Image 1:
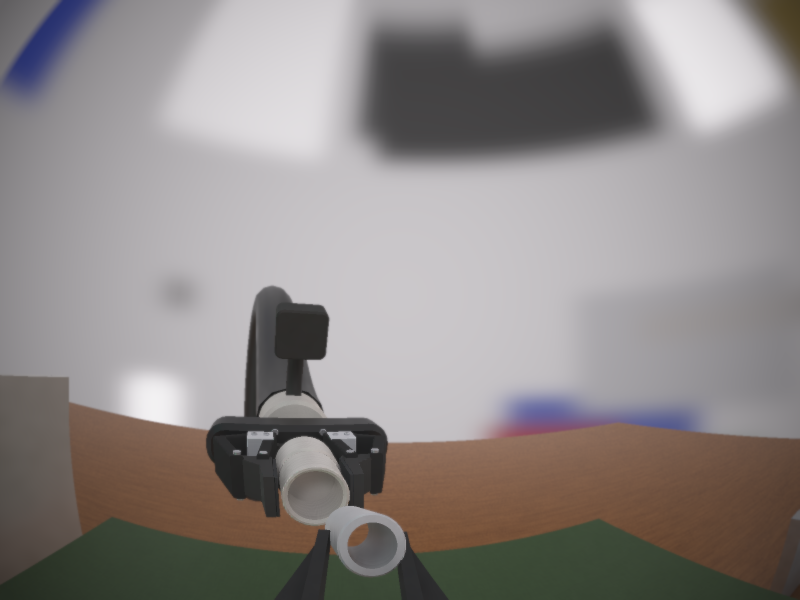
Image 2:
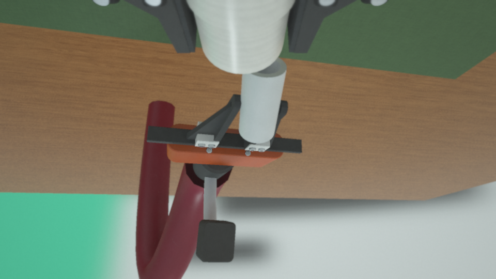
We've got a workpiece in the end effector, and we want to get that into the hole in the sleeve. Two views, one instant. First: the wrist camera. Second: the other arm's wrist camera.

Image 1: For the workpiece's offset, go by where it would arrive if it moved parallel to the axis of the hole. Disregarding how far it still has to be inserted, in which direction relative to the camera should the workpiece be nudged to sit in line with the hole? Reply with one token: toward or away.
toward
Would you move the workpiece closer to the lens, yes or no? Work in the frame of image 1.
Yes
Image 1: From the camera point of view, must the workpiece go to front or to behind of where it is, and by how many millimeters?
To front, 8.5 mm
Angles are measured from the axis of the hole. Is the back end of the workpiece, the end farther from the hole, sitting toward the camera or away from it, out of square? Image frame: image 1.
Toward the camera
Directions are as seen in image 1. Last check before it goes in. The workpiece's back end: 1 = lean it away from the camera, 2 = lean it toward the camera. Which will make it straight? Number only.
1
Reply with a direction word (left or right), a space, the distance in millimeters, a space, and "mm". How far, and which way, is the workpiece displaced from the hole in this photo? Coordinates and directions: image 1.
right 8.6 mm
